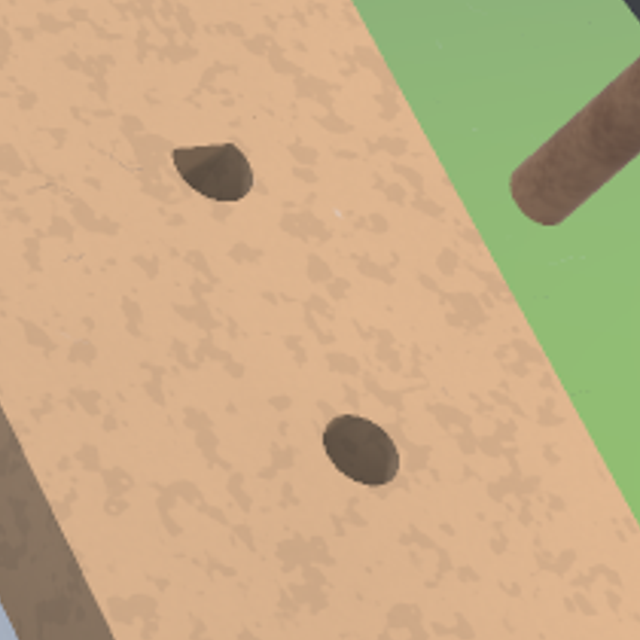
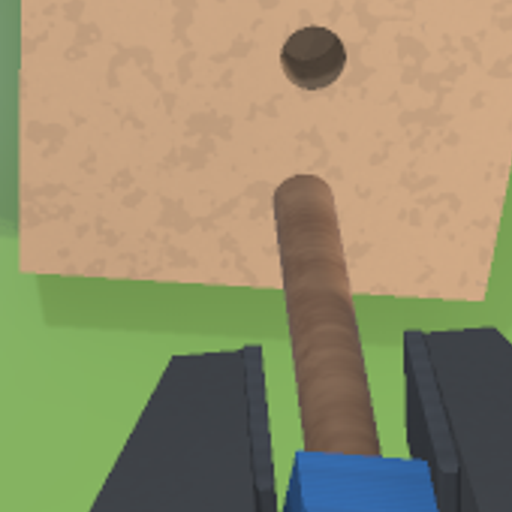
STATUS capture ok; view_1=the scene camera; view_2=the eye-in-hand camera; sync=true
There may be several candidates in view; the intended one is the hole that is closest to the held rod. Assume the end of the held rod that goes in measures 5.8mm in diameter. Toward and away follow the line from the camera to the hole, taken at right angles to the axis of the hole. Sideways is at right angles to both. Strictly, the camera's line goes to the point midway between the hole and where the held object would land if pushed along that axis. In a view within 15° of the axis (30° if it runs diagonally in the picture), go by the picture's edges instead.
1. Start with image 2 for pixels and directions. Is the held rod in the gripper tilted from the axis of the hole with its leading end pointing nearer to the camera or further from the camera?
Nearer
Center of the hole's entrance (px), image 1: [361, 450]
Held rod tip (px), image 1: [539, 195]
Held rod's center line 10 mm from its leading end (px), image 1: [607, 133]
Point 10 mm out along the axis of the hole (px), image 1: [413, 385]
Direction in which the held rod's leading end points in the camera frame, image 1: [-0.55, 0.46, 0.69]
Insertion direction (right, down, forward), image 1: [-0.48, 0.57, 0.67]
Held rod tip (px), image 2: [303, 200]
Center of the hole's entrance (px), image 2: [313, 58]
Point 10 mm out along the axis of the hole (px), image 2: [320, 89]
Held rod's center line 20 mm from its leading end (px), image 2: [323, 327]
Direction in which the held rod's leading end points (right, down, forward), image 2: [-0.07, -0.66, 0.75]
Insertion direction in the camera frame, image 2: [-0.06, -0.56, 0.83]
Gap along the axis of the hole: 39.0 mm
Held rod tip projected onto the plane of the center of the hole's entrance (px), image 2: [278, 59]
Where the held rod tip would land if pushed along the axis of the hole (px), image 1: [328, 459]
